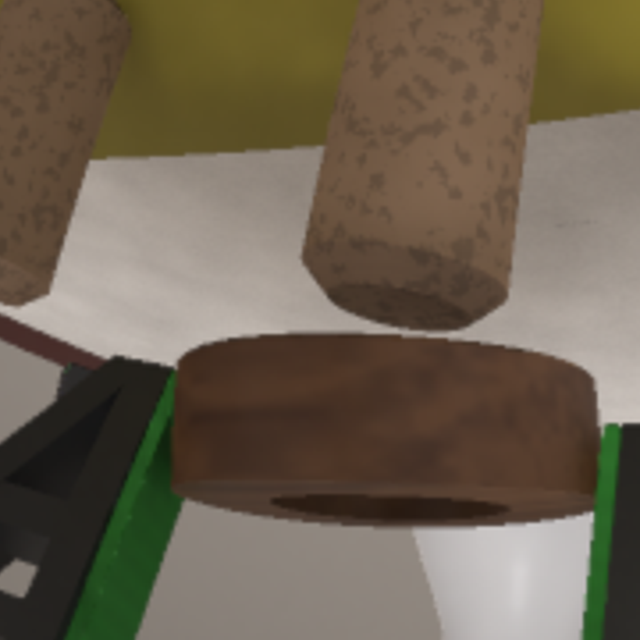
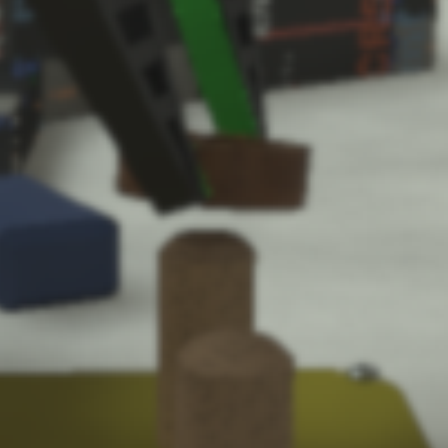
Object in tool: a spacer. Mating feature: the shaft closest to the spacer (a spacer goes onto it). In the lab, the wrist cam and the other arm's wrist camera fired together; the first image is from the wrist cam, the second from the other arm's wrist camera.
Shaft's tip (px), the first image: (399,309)
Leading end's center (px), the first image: (386,384)
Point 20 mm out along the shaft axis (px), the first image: (360,616)
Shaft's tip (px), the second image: (207,236)
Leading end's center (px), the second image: (210,199)
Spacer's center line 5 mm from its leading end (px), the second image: (213,162)
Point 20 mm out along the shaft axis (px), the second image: (209,86)
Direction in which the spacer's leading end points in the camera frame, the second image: [-0.08, 0.96, 0.25]
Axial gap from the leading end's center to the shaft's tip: 5.0 mm
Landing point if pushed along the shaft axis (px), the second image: (209,236)
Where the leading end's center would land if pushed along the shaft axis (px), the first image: (397,310)

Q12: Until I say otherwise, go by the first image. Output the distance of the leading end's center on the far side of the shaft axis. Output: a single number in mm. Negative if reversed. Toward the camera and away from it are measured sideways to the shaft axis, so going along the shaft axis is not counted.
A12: +0.4

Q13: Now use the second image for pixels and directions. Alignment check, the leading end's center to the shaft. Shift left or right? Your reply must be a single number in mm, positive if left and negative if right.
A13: +0.3
